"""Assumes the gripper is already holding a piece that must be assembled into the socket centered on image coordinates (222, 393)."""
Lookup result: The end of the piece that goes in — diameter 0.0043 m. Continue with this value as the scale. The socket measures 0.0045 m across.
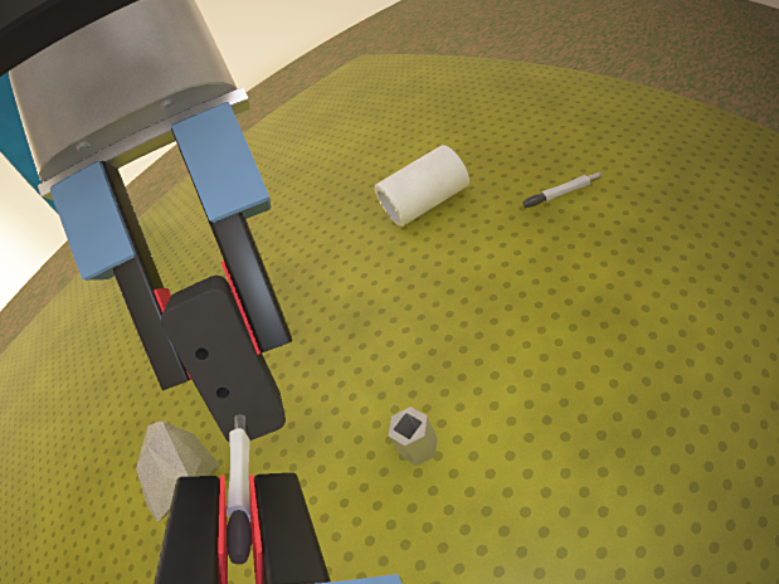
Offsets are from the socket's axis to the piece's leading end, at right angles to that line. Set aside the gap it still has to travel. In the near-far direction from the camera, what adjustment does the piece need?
Move it nearer the camera.
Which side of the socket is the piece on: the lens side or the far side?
the far side
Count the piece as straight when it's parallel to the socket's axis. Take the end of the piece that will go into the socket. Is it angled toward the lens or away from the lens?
Toward the lens
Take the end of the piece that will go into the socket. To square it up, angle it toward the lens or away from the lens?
Away from the lens
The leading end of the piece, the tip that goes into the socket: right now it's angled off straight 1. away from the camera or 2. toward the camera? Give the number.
2
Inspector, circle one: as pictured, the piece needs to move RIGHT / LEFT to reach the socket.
Left
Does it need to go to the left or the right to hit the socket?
left
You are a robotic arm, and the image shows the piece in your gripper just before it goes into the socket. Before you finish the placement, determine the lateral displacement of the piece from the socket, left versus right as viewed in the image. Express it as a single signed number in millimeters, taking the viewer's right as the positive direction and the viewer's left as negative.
+6 mm
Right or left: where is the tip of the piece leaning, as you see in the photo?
right
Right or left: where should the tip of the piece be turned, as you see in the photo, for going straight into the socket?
left
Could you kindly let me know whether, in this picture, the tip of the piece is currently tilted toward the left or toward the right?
The tip is tilted toward the right.
